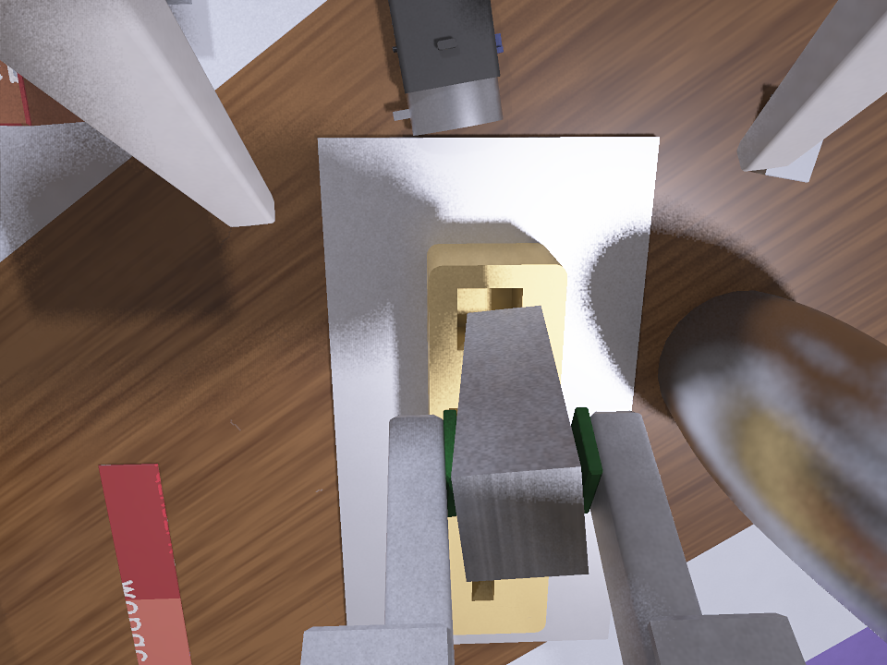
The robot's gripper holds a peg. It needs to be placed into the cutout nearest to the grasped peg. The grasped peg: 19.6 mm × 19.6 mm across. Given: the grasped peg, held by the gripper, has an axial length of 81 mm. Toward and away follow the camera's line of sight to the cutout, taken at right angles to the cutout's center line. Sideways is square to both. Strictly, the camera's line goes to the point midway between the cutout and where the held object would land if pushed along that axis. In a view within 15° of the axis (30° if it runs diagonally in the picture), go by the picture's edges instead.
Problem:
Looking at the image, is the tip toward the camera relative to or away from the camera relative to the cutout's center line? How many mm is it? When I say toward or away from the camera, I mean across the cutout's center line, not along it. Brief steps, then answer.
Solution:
Tip at (507, 343), cutout at (489, 319)
Gap along the axis ≈ 31.1 mm
Pushed straight in, it lands at (494, 308)
Its miss has a component of 8.4 px toward the camera
Scale that way ≈ 3.0 px/mm
Offset = 8.4 / 3.0 = 2.8 mm
Answer: 2.8 mm toward
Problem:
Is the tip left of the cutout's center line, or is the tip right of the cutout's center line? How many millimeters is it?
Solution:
2.6 mm right
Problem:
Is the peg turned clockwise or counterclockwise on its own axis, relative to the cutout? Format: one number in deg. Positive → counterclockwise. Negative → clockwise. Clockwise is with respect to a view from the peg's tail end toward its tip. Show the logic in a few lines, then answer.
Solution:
Across its tip, its midline runs from (471, 347) to (544, 339)
Matched to the cutout, that would run from (471, 342) to (544, 344)
So it's rolled about 8° counterclockwise
Answer: +8
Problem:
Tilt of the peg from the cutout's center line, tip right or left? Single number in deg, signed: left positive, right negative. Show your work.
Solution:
Tip at (507, 343)
50 mm back along its center line: (514, 431)
If it were straight, that would be at (540, 430)
The difference has a component of 25.1 px left
At about 5.01 px/mm, that's 25.1 / 5.01 = 5.0 mm
Its tail end leans asin(5.0 / 50) = 6° that way, so its tip points right
Answer: -6
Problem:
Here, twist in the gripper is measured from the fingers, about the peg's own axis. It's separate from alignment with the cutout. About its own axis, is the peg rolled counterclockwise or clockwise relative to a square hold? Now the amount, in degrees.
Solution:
8° counterclockwise
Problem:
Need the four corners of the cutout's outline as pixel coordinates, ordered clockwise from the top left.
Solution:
(457, 288), (523, 287), (520, 349), (456, 350)
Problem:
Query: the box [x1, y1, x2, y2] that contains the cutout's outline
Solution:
[456, 287, 523, 350]
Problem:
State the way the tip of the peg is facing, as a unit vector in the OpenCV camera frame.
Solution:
[0.07, -0.33, 0.94]
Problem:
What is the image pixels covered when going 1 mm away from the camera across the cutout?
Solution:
3.0
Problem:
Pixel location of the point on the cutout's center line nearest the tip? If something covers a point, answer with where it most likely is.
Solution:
(501, 355)
